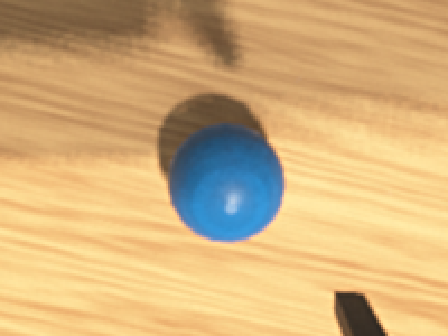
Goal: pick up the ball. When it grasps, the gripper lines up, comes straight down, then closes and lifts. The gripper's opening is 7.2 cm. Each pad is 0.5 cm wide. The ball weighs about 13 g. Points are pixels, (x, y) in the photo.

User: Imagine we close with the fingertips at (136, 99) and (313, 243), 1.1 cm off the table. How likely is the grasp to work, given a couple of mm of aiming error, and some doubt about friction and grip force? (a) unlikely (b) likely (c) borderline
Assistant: b
